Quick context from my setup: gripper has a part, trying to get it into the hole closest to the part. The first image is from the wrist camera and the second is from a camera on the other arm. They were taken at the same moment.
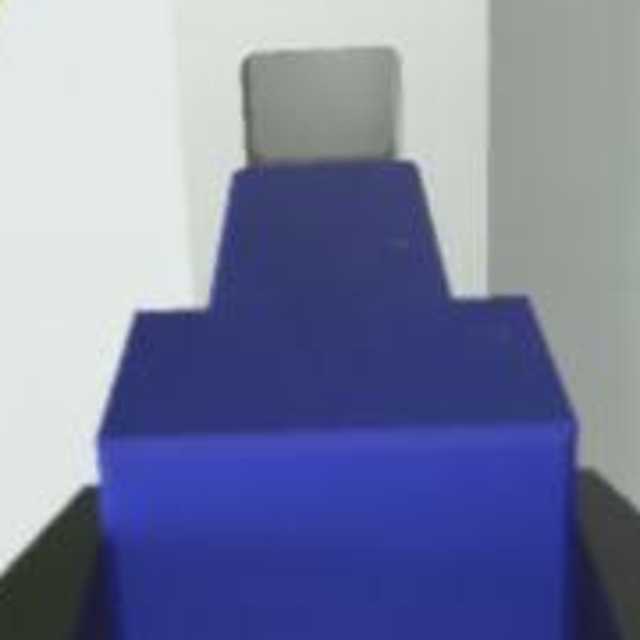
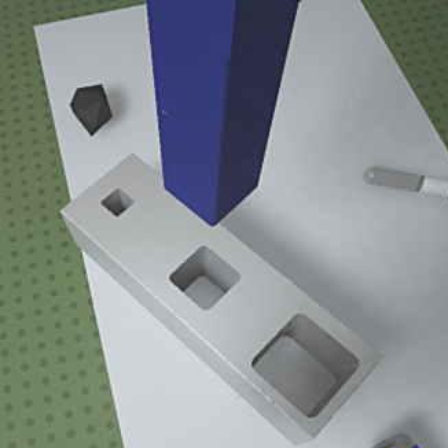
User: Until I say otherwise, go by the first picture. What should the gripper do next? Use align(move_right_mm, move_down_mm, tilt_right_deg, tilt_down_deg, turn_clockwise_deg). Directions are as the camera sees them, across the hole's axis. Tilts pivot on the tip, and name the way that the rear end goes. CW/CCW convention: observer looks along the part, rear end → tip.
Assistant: align(0.0, -0.1, 0, 0, 0)
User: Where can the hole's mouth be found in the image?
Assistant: [323, 128]
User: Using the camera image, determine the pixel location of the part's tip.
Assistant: [327, 254]
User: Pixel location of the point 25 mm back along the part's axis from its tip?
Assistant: [330, 323]
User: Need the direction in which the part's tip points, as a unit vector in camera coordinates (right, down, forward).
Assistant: [0.05, -0.37, 0.93]
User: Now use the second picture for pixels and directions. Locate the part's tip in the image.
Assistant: [210, 185]
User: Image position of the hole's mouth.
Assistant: [204, 277]
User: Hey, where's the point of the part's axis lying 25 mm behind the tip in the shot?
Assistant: [214, 128]
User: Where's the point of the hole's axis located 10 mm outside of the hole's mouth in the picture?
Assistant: [205, 267]
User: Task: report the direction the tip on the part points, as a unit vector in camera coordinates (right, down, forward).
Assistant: [0.01, 0.33, 0.94]
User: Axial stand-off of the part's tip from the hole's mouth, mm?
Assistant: 69.0 mm
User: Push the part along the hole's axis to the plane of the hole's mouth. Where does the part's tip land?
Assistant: [205, 277]
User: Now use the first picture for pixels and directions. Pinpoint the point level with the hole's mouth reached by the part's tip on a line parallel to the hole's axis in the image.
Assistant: [323, 128]
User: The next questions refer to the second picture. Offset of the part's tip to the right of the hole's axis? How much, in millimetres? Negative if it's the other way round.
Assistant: 0.0
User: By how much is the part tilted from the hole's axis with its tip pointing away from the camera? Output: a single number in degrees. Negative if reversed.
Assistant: 0
